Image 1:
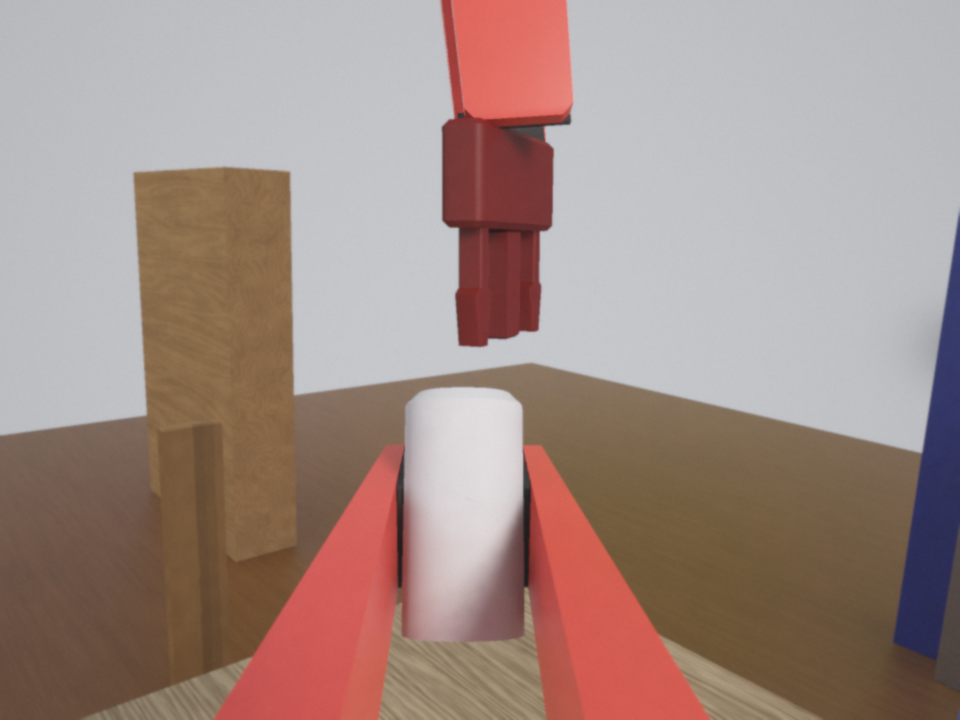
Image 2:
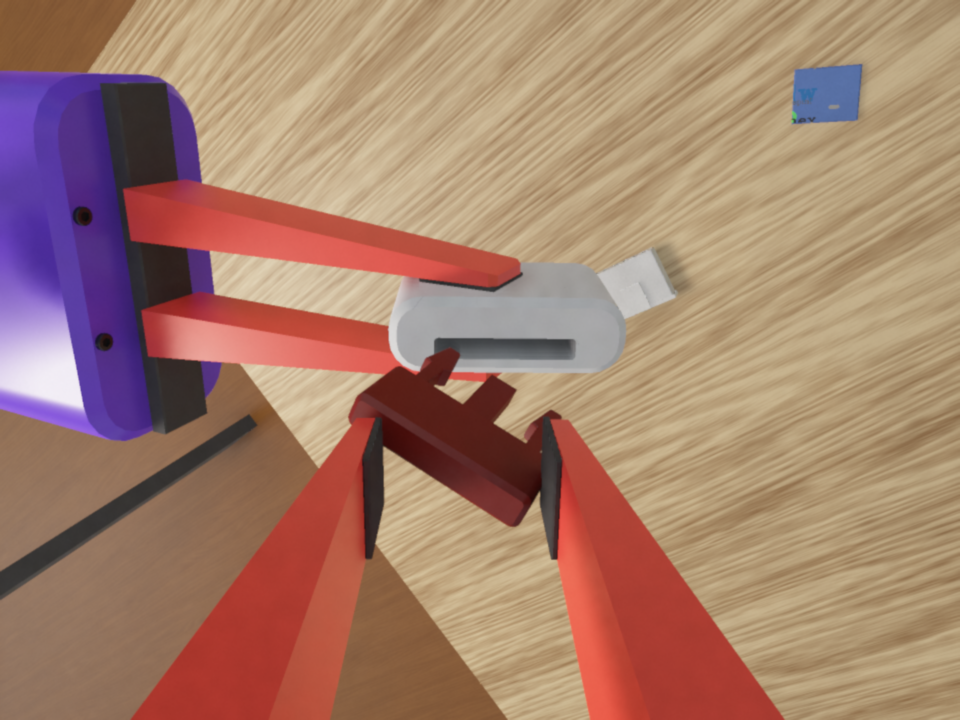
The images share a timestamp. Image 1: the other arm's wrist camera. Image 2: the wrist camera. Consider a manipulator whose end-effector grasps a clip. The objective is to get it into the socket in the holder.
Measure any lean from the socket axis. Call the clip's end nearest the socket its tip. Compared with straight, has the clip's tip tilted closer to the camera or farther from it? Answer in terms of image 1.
Farther from the camera.

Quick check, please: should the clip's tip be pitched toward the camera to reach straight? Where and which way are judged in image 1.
Yes

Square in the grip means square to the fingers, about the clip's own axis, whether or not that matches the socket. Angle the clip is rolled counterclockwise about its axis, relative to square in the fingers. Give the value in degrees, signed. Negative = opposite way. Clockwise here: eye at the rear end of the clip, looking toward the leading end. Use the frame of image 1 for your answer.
-25.0

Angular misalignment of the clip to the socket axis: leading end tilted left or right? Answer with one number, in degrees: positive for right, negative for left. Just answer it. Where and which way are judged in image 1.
-0.5

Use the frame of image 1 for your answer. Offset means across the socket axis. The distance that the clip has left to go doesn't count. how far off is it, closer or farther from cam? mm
closer, 1.2 mm

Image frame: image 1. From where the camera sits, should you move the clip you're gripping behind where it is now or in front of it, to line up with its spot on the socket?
Behind

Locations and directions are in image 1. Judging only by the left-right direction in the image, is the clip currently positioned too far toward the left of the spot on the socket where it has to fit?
No

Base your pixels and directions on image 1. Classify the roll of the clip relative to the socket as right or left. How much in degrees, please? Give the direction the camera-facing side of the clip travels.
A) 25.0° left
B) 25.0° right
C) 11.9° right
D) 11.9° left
A

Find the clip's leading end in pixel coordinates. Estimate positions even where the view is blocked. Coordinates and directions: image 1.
(501, 337)

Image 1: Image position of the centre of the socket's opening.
(478, 412)

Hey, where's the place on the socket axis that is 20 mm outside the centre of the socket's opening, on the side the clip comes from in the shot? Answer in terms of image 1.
(478, 299)

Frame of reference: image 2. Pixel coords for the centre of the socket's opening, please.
(505, 349)

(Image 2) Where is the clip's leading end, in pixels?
(500, 389)

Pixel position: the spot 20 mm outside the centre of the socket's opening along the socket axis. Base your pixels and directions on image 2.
(509, 384)

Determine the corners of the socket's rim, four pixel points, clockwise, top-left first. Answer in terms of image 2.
(433, 337), (576, 339), (575, 360), (434, 358)

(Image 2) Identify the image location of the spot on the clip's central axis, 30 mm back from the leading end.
(444, 452)

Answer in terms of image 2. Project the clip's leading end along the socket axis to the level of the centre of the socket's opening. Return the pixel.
(498, 366)

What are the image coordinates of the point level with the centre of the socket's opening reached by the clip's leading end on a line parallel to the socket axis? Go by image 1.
(502, 411)

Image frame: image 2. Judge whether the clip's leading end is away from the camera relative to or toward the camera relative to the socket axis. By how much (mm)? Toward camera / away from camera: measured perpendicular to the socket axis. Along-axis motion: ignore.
Away, 3.8 mm

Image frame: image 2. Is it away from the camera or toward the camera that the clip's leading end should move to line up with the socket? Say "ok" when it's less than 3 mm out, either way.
Toward
